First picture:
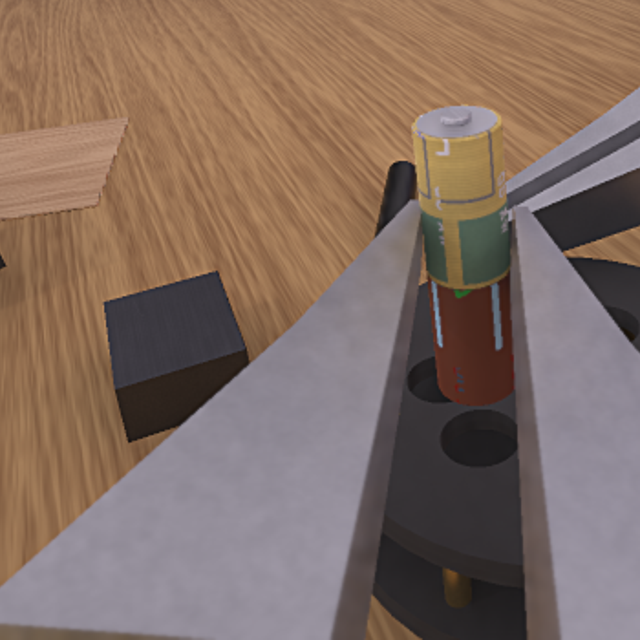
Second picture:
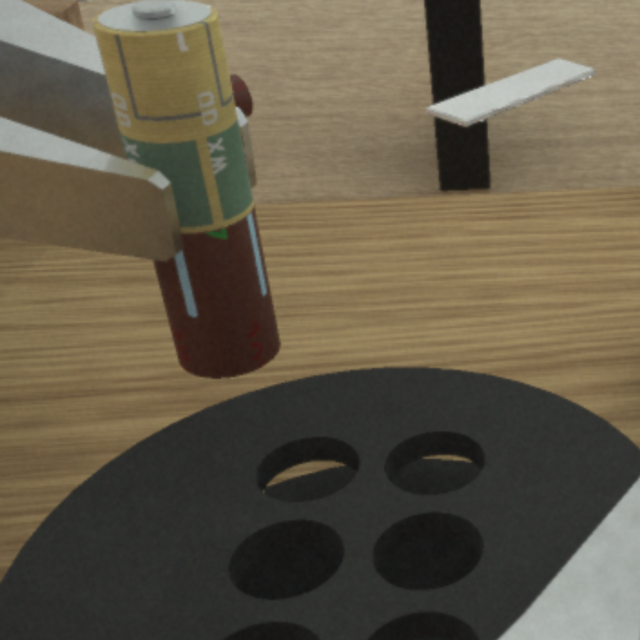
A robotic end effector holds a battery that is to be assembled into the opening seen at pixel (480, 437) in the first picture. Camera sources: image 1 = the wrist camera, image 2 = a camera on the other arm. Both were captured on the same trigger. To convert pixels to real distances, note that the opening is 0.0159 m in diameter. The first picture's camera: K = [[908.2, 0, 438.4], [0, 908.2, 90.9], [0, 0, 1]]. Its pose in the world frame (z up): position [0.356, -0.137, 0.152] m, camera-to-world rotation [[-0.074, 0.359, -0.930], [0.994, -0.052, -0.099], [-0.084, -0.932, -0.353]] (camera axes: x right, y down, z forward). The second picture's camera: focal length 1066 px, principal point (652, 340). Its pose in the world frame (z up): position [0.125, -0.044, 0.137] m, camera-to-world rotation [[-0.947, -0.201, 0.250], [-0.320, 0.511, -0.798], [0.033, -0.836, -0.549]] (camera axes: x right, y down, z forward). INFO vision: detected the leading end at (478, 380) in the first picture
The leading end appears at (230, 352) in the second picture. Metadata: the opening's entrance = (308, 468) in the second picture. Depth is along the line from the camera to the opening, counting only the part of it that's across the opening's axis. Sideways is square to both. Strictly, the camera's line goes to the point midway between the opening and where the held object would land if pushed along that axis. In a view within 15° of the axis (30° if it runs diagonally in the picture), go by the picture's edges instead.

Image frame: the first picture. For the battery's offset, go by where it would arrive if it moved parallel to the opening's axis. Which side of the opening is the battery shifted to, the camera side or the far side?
The camera side, 9.0 mm.
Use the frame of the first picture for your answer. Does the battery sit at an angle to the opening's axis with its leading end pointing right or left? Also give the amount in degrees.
0 degrees
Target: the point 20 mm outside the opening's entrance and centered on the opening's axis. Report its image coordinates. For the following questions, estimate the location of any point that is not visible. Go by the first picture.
(473, 351)
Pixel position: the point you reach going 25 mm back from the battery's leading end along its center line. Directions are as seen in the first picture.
(468, 258)
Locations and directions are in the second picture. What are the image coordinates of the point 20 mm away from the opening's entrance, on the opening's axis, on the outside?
(288, 363)
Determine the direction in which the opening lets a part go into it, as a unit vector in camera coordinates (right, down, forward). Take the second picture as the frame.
[-0.03, 0.84, 0.55]
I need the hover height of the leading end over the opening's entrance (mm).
20.6
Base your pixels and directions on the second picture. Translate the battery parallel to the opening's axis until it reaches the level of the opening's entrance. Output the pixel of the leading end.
(254, 460)
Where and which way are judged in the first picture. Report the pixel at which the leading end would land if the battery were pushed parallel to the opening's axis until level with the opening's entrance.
(485, 471)
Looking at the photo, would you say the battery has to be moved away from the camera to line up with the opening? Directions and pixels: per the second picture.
No
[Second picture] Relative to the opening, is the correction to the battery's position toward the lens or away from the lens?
Toward the lens
